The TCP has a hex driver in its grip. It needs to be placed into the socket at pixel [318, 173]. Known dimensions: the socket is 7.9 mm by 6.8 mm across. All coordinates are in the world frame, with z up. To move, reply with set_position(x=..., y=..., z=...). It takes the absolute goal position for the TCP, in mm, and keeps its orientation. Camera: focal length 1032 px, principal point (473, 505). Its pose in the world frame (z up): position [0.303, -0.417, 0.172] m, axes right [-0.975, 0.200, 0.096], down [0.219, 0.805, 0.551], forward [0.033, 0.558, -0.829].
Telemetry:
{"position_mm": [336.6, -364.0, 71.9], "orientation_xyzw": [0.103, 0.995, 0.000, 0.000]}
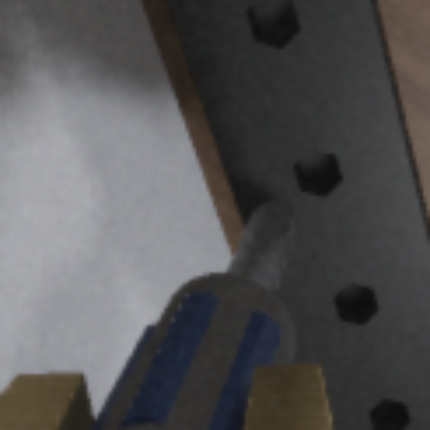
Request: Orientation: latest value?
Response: [0.103, 0.995, 0.000, 0.000]
